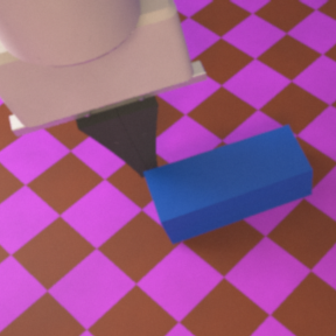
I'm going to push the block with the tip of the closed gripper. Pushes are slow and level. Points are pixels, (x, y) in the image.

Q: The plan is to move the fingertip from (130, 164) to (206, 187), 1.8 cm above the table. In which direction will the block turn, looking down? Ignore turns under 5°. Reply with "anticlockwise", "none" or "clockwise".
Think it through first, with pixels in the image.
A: In the image, it goes mostly right.
The center of mass is at (231, 183).
The push's line passes below the center of mass.
Pushing right, below the center of mass, turns it counterclockwise.
Answer: anticlockwise
